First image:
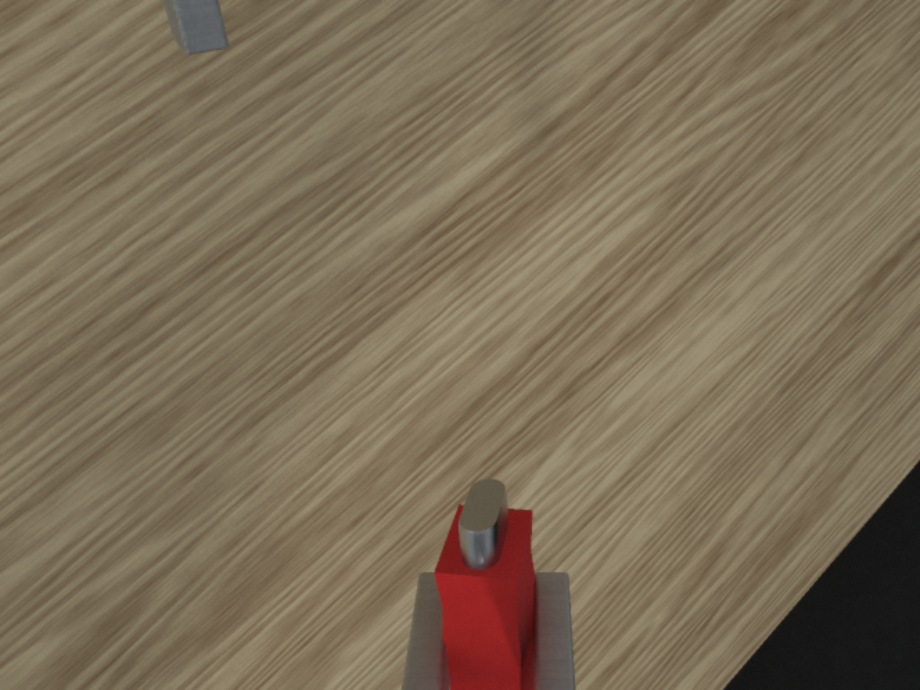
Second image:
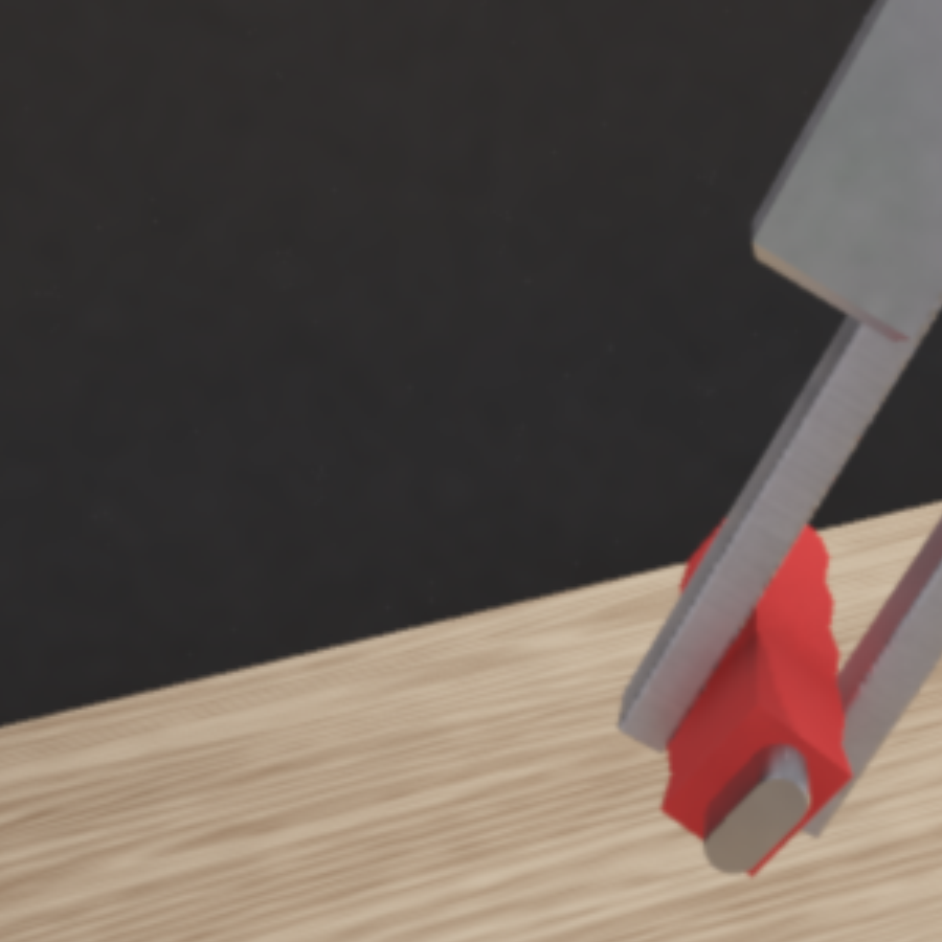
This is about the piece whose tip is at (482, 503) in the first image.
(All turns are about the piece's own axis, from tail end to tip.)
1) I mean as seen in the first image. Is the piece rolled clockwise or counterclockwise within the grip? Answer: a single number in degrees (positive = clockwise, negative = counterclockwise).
9
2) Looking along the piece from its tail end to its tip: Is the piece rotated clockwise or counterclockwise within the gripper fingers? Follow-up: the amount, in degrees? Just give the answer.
Counterclockwise, 9°
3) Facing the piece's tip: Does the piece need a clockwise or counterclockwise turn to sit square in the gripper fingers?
Counterclockwise
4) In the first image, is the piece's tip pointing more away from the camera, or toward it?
Toward
